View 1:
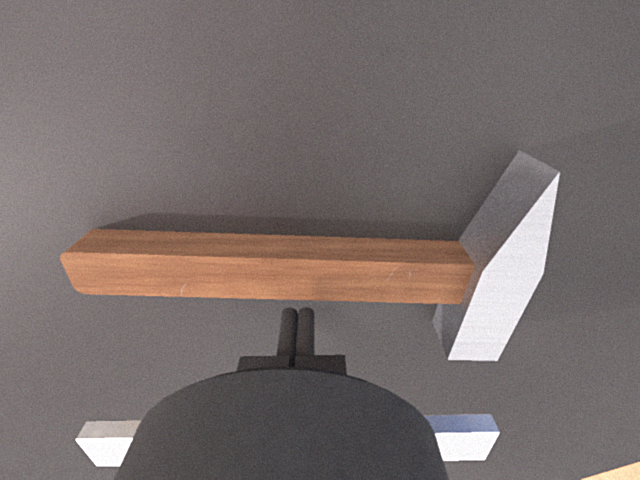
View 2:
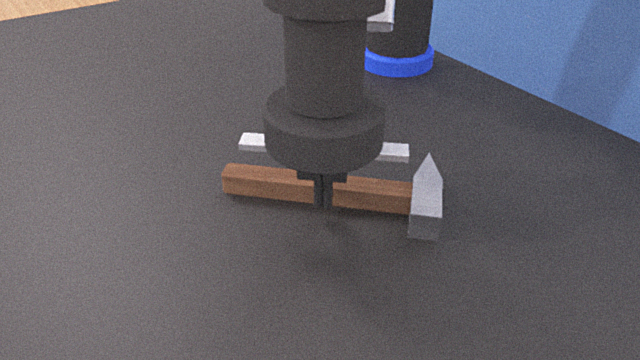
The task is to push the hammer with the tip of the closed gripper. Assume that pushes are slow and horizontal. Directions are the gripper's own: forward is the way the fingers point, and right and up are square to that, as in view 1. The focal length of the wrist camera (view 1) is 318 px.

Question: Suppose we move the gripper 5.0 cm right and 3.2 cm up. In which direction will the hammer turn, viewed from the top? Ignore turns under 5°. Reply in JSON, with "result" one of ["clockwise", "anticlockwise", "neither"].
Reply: {"result": "clockwise"}
